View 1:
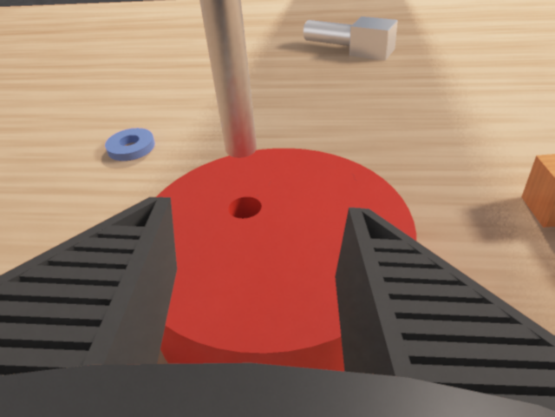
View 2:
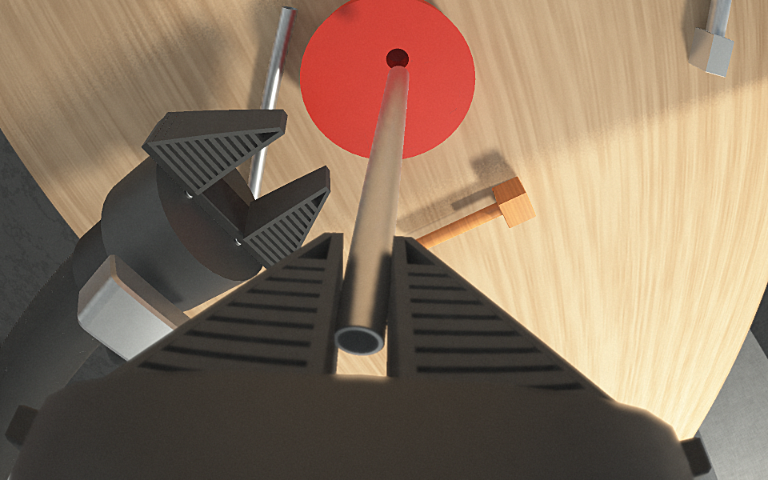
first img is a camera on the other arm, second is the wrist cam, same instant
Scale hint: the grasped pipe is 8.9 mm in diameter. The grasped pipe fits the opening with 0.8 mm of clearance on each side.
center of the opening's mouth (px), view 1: [244, 207]
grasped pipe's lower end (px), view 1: [241, 147]
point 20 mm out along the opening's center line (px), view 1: [236, 154]
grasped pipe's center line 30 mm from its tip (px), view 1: [226, 46]
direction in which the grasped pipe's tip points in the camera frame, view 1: [0.05, 0.69, 0.72]
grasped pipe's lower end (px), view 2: [398, 75]
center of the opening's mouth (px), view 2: [397, 59]
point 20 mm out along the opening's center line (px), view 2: [398, 69]
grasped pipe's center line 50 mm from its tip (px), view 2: [390, 127]
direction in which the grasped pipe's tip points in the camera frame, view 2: [0.08, -0.66, 0.75]
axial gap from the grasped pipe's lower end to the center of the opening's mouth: 23 mm
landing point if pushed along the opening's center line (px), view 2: [397, 63]
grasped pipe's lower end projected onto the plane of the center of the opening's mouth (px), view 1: [249, 209]
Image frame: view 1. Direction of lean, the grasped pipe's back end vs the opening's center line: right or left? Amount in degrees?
right, 0.2 deg
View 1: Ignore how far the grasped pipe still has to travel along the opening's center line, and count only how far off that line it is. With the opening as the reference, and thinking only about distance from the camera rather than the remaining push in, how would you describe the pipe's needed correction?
Further from the camera
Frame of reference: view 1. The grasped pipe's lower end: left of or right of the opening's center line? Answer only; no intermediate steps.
right
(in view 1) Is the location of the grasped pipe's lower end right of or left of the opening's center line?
right
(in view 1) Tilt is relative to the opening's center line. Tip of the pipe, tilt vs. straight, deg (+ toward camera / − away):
-5.7°
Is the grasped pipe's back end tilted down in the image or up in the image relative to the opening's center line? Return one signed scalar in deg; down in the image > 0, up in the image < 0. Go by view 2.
3.5
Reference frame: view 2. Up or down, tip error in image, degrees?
Up 3.5°
